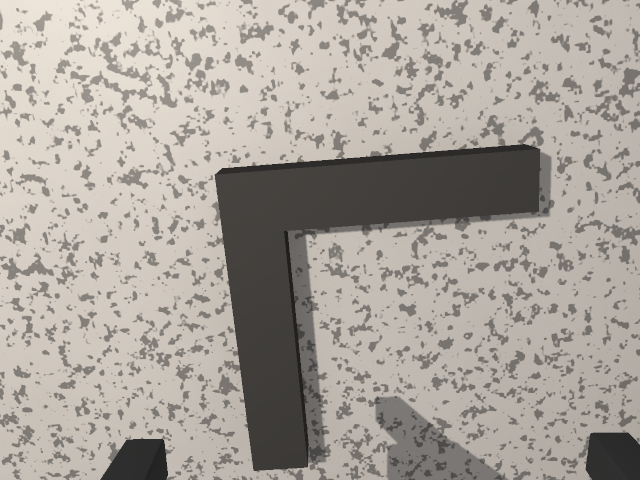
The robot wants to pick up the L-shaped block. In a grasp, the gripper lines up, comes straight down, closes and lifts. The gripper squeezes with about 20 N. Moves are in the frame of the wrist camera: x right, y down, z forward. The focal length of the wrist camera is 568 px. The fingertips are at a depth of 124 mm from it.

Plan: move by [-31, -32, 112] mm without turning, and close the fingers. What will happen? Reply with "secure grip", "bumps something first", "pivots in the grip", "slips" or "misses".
secure grip

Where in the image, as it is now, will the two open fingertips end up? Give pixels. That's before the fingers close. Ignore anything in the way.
[163, 279] and [385, 275]

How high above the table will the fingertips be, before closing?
7 mm

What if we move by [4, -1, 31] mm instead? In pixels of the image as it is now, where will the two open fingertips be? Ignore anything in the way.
[213, 412] and [550, 407]

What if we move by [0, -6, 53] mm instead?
[212, 375] and [507, 370]

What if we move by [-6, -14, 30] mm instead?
[173, 366] and [512, 360]

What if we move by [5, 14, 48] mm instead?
[225, 441] and [528, 437]

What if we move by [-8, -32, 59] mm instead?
[191, 288] and [476, 283]

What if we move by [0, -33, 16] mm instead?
[184, 299] and [556, 293]
